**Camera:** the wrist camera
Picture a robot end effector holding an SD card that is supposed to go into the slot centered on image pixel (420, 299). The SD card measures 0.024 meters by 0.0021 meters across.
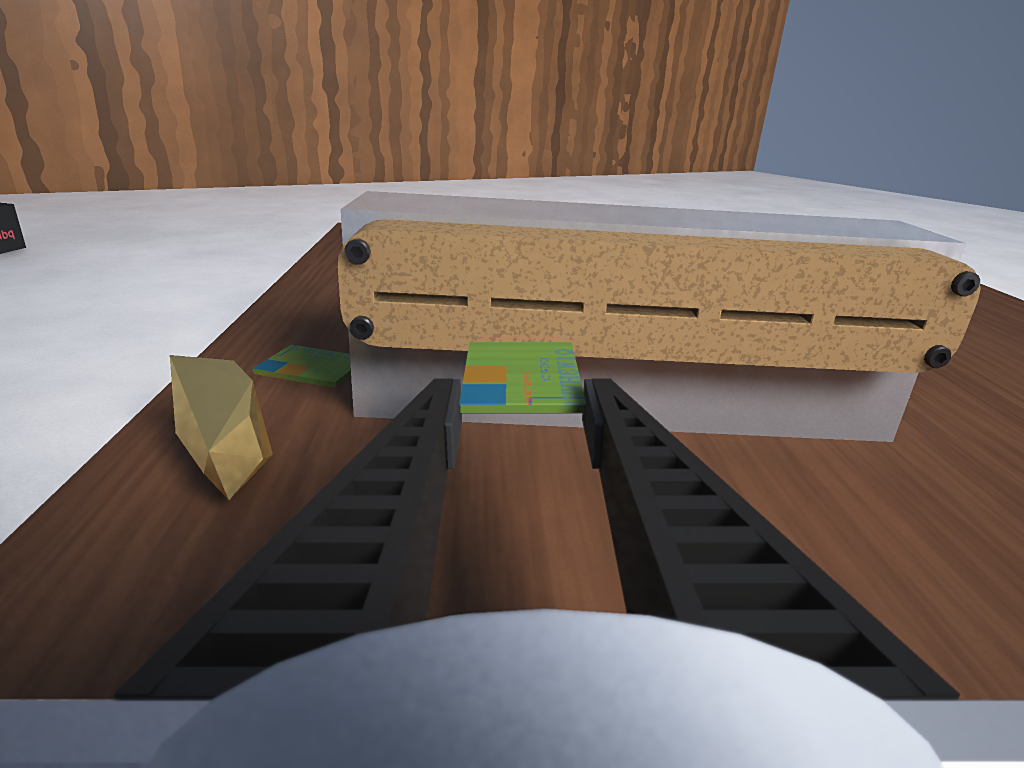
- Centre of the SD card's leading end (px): (520, 345)
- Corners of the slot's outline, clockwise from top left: (373, 292), (467, 297), (466, 306), (374, 301)
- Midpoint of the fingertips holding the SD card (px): (522, 399)
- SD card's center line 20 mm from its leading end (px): (521, 381)
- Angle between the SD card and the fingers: 0°
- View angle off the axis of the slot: 19°
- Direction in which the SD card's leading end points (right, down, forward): [0.00, -0.43, 0.90]
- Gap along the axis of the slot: 20 mm
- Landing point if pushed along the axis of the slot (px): (519, 317)

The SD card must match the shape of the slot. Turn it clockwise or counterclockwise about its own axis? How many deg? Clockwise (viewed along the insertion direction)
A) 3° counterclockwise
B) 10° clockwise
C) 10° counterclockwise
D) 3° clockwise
D

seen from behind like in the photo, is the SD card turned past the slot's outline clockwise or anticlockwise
anticlockwise

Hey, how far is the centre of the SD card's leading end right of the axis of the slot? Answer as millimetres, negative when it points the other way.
26

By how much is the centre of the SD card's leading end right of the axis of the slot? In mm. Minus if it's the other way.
26
